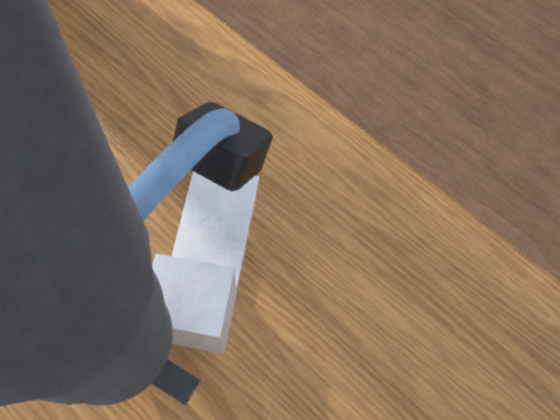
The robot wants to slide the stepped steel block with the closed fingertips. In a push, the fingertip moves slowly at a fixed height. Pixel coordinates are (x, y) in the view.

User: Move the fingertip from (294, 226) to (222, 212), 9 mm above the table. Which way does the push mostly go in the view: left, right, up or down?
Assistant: left

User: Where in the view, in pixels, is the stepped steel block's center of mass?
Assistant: (199, 280)

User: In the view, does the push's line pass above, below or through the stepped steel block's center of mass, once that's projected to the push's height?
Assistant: Above it

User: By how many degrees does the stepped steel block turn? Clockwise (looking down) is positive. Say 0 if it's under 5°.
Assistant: -21
